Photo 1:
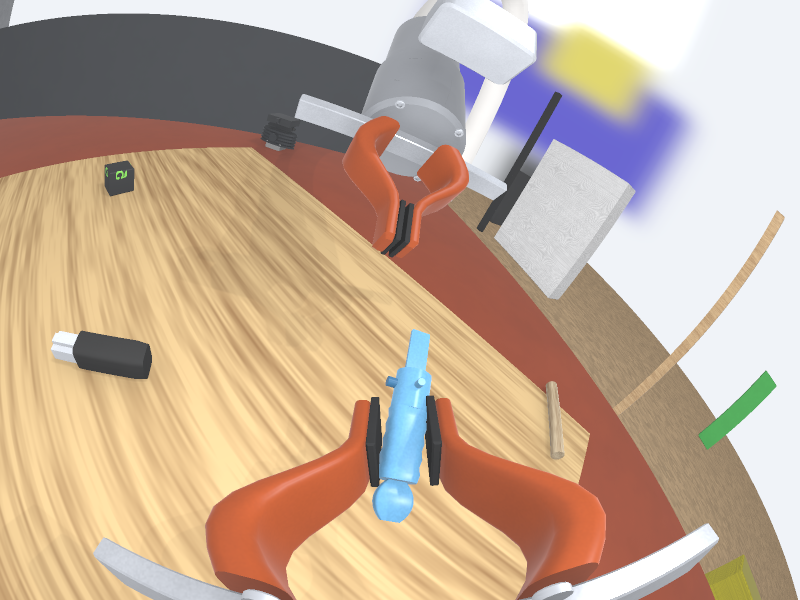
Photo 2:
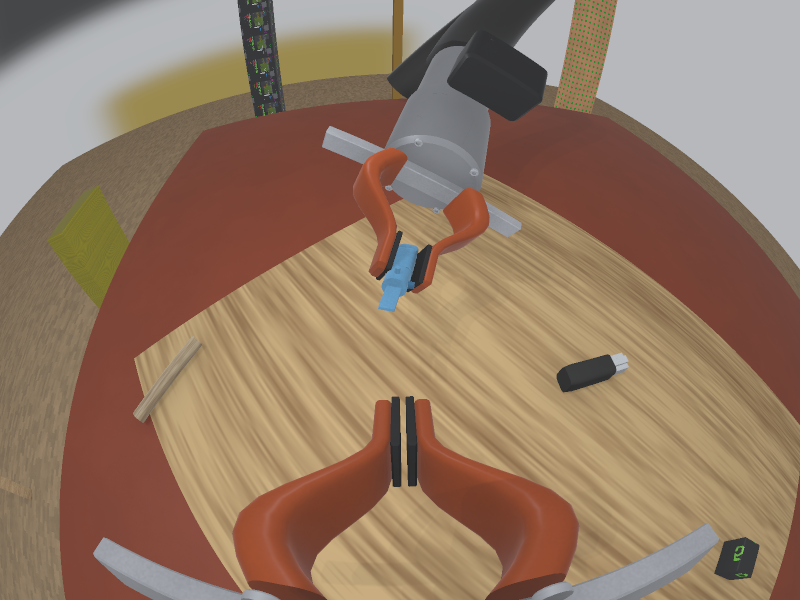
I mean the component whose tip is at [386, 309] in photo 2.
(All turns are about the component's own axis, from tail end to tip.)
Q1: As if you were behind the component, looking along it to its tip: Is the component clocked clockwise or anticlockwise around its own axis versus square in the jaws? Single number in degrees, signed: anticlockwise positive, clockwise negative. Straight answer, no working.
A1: -22

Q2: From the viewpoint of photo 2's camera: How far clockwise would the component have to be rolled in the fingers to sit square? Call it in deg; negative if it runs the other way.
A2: 22

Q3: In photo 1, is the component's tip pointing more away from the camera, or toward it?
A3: away

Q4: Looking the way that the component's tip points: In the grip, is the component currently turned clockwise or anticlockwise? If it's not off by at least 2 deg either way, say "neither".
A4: clockwise

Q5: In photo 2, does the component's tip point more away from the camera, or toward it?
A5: toward
